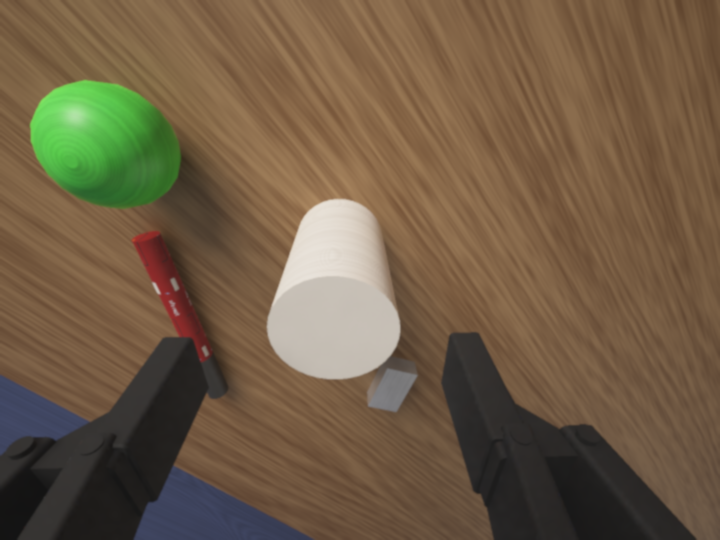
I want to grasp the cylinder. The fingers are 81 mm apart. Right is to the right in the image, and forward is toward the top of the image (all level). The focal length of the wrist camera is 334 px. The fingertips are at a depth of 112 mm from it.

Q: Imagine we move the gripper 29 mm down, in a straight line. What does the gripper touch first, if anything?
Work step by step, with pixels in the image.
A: Path of the gripper's tip: (324, 361) to (329, 310)
Height above the table: 119 mm to 90 mm
Nothing is in the way.
Answer: Nothing
